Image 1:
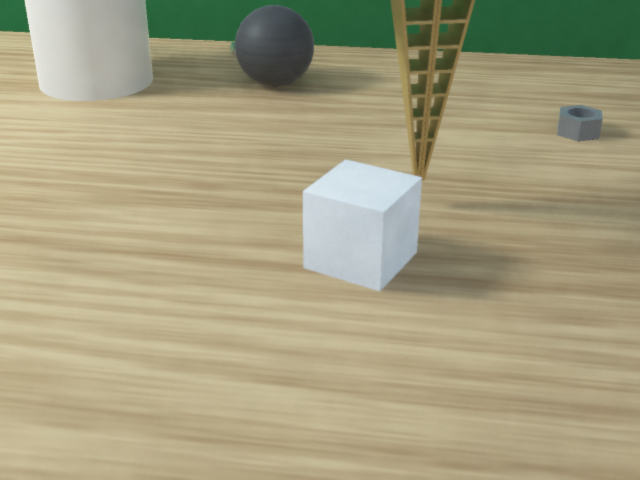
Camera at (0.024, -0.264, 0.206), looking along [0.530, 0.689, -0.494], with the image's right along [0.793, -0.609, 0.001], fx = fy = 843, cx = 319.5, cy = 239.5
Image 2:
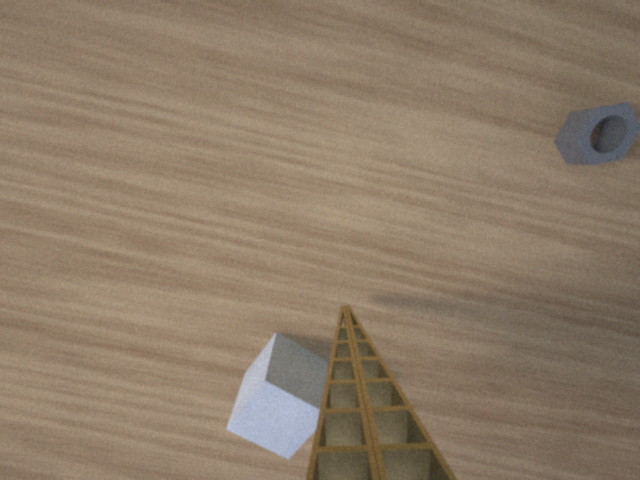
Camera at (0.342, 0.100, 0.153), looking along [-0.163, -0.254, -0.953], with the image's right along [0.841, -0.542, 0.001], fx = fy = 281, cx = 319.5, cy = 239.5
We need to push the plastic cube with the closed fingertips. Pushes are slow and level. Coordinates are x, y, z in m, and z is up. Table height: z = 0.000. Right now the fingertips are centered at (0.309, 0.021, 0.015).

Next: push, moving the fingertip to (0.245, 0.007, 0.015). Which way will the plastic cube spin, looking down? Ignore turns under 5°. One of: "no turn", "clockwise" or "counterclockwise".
counterclockwise
